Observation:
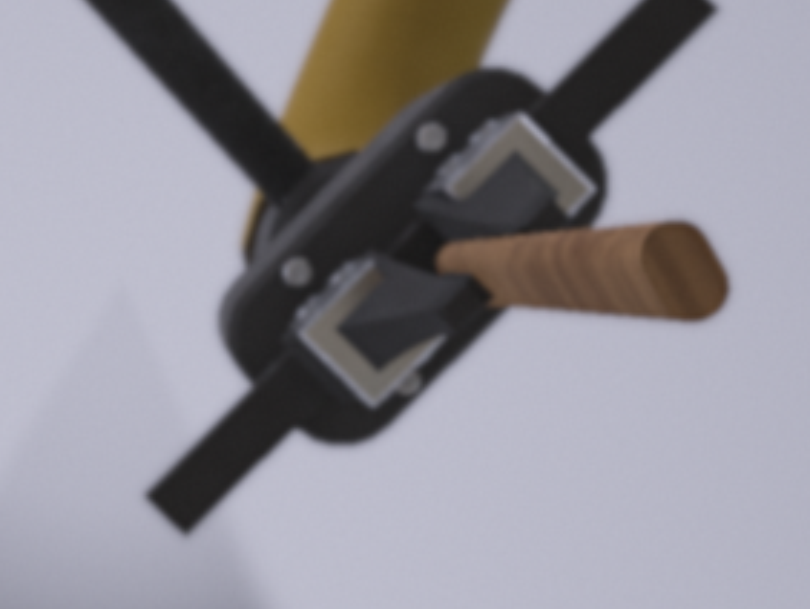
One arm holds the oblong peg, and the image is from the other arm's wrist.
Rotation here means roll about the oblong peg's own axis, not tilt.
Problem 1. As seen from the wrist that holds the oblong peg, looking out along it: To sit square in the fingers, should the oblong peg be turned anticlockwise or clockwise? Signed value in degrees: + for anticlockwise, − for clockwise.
-14.1
